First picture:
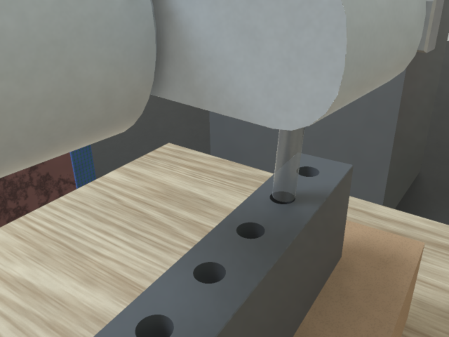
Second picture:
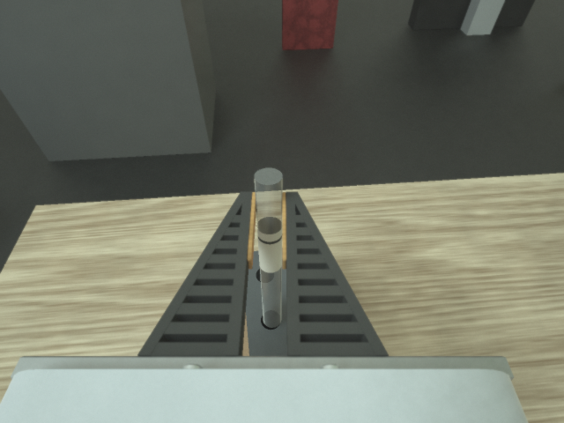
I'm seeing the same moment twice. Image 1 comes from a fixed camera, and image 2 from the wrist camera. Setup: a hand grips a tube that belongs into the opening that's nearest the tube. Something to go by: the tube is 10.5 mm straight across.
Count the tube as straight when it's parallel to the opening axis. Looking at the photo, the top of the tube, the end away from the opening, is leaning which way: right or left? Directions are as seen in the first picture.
right
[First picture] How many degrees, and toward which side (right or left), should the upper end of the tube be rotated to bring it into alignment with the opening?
4° to the left
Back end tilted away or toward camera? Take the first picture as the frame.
away
